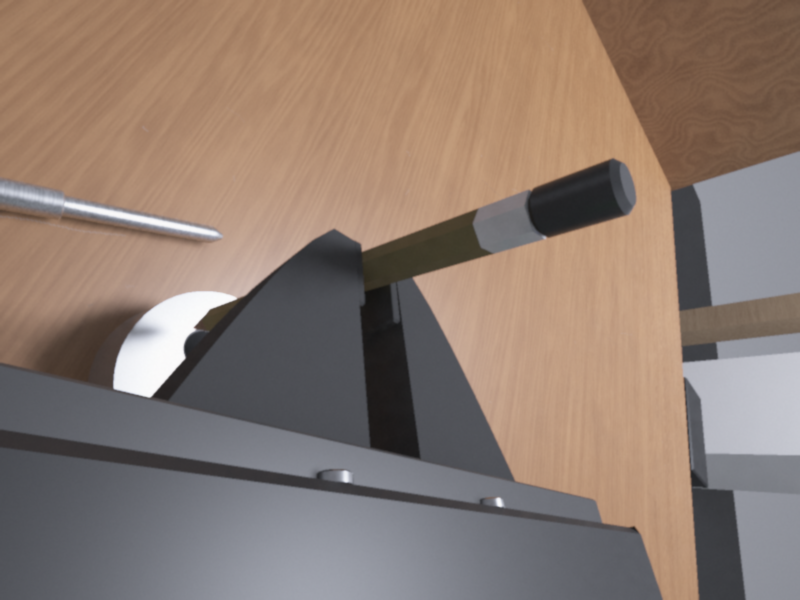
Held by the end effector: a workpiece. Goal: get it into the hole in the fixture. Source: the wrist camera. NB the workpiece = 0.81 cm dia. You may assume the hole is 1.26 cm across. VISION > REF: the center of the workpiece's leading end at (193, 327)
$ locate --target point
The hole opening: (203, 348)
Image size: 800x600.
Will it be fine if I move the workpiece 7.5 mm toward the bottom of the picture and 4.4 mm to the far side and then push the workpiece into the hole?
Yes. It's already straight, so go ahead.
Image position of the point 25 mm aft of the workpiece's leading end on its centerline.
(231, 315)
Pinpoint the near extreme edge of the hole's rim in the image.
(185, 354)
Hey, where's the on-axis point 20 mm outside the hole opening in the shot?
(232, 340)
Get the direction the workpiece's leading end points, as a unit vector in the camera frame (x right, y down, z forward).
[-0.73, 0.18, 0.66]
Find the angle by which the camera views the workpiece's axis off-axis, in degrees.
25°
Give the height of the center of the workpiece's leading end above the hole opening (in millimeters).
7.5 mm
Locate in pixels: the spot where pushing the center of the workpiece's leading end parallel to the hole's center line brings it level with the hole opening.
(183, 331)
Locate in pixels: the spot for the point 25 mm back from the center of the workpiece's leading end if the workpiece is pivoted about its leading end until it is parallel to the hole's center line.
(231, 314)
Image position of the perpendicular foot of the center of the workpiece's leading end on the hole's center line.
(213, 345)
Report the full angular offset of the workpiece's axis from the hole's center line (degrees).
0°
